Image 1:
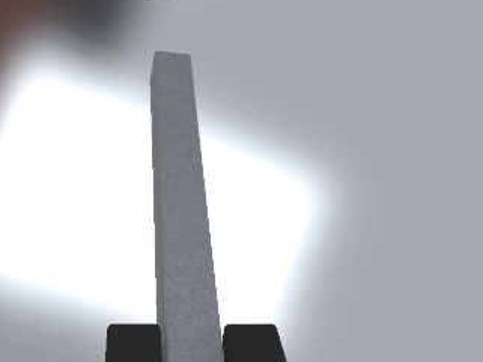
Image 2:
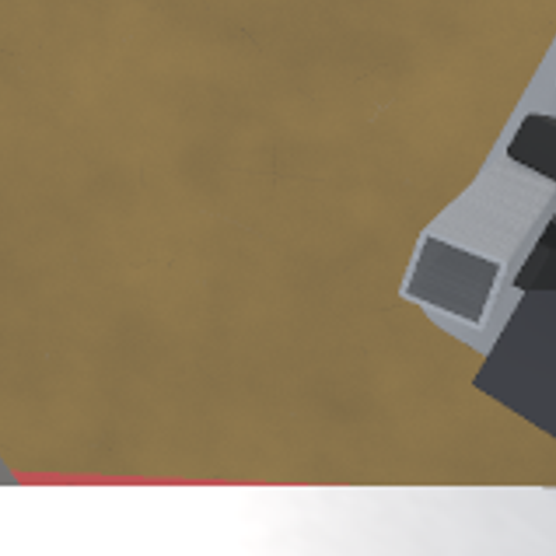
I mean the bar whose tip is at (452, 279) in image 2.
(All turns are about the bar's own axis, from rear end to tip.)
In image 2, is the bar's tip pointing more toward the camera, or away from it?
toward
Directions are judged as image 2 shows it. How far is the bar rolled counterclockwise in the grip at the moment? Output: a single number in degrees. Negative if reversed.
7
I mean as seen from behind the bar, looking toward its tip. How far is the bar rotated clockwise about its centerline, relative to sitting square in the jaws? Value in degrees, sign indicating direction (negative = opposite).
7
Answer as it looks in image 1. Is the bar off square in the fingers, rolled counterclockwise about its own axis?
no
